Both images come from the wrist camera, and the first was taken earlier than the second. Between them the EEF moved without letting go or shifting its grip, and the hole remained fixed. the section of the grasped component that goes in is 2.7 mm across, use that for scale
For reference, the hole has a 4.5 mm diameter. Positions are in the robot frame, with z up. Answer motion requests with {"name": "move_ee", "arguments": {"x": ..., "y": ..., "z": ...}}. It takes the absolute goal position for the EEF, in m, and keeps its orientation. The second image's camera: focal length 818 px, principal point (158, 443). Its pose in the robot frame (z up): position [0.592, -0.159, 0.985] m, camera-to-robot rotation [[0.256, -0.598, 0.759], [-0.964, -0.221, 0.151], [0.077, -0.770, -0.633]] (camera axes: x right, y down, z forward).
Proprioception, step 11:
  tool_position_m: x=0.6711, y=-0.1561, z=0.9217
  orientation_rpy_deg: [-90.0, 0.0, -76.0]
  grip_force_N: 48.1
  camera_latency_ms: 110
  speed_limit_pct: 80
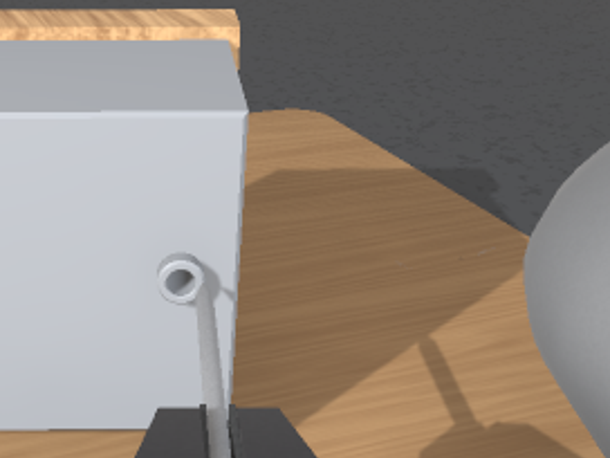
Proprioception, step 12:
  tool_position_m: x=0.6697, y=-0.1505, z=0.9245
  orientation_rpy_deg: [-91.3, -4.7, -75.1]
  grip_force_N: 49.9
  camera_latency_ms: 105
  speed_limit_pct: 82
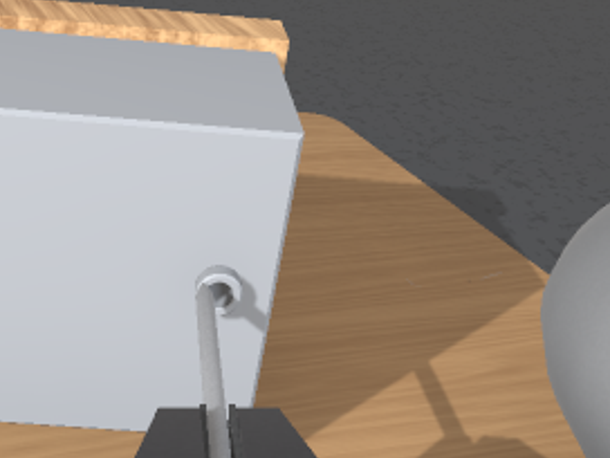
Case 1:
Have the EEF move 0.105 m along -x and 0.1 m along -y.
{"name": "move_ee", "arguments": {"x": 0.5647, "y": -0.2505, "z": 0.9245}}
